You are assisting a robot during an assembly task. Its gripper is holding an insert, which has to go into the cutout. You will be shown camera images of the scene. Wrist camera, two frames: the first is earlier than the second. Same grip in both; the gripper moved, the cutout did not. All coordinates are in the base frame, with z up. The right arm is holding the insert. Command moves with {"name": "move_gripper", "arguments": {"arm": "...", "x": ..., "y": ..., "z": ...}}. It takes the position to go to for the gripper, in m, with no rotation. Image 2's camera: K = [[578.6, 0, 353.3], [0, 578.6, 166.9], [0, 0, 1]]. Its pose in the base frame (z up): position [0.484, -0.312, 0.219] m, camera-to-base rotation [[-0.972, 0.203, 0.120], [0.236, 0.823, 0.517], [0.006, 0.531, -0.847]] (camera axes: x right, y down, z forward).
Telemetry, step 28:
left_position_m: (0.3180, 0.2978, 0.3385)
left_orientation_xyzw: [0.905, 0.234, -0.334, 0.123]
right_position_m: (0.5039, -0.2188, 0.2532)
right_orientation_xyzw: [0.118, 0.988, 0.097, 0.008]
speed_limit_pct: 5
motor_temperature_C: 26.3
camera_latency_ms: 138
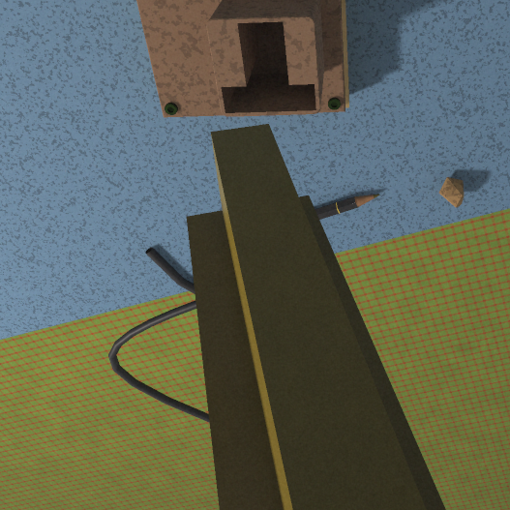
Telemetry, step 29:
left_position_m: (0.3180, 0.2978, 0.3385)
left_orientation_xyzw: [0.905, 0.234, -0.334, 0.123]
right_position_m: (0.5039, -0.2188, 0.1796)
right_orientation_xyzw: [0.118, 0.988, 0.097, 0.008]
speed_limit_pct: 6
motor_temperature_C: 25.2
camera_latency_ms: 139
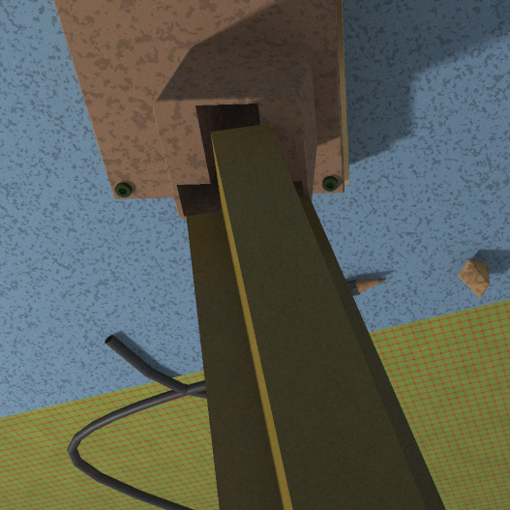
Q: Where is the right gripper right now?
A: (0.5039, -0.2188, 0.1796)
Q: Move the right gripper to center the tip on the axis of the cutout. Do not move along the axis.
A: {"name": "move_gripper", "arguments": {"arm": "right", "x": 0.5066, "y": -0.2233, "z": 0.1796}}
